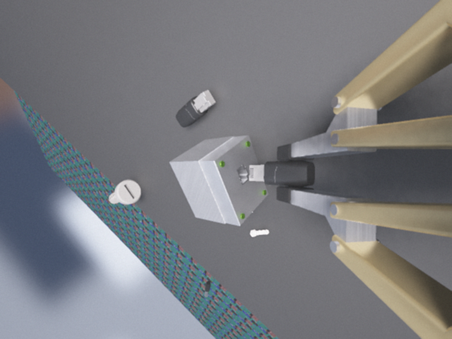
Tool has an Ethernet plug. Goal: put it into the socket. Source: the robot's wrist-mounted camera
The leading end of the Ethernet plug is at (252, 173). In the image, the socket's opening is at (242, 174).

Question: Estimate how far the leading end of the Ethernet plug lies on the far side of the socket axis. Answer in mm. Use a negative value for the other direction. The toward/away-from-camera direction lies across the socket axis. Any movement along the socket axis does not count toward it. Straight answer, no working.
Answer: -0.3
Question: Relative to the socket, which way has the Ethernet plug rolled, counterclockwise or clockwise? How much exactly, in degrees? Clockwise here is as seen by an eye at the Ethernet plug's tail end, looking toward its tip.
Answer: clockwise, 31°
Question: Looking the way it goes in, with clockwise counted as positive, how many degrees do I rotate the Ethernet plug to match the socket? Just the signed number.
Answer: -31
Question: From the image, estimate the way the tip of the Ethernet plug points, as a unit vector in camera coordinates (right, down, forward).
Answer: [-0.72, 0.00, 0.70]
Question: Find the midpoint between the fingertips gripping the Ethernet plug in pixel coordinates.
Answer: (288, 173)
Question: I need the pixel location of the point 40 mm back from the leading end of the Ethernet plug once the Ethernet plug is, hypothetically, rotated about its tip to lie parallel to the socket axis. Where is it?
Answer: (301, 173)
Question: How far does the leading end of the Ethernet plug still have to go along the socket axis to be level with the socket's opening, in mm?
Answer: 9.4 mm
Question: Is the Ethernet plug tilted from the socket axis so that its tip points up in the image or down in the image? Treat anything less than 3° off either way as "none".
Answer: none
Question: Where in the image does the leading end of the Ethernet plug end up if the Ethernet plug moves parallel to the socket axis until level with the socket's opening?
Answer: (242, 172)
